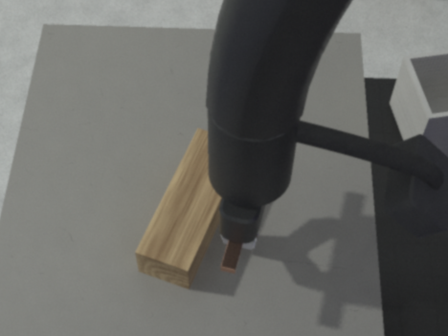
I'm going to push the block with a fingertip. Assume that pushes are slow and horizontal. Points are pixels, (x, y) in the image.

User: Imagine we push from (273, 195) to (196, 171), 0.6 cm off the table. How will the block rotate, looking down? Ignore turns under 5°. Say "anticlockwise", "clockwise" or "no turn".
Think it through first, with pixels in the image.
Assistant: In the image, it goes mostly left.
The center of mass is at (193, 205). Projected to the push's height, it's at (193, 212).
The push's line passes above the center of mass.
Pushing left, above the center of mass, turns it counterclockwise.
Answer: anticlockwise
